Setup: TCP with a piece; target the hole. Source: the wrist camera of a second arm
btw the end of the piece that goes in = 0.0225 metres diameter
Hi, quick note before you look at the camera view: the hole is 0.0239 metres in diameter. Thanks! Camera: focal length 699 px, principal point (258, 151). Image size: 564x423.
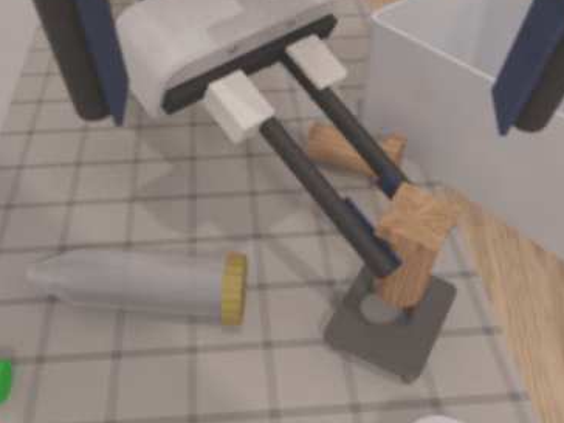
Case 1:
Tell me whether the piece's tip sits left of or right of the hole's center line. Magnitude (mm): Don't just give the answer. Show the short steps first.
Bottom at (398, 284), hole at (387, 308)
Gap along the axis ≈ 15.3 mm
Pushed straight in, it lands at (394, 306)
Its miss has a component of 7.2 px right
Scale that way ≈ 2.22 px/mm
Offset = 7.2 / 2.22 = 3.2 mm
Final answer: 3.2 mm right
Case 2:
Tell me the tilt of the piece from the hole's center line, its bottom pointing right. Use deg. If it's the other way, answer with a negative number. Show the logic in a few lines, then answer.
Bottom at (398, 284)
50 mm back along its center line: (418, 218)
If it were straight, that would be at (413, 203)
The difference has a component of 6.9 px right
At about 2.57 px/mm, that's 6.9 / 2.57 = 2.7 mm
Its upper end leans asin(2.7 / 50) = 3° that way, so its bottom points left
Final answer: -3
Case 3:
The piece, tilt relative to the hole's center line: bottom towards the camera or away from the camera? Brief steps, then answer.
Bottom at (398, 284)
50 mm back along its center line: (418, 218)
If it were straight, that would be at (413, 203)
The difference has a component of 12.7 px towards the camera
At about 1.7 px/mm, that's 12.7 / 1.7 = 7.5 mm
Its upper end leans asin(7.5 / 50) = 9° that way, so its bottom points away from the camera
Final answer: Away
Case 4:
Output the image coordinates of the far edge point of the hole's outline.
(390, 288)
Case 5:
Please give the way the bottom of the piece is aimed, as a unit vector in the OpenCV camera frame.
[0.00, 0.67, 0.75]
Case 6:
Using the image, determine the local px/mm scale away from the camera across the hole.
1.7
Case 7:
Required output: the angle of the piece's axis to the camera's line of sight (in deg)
33
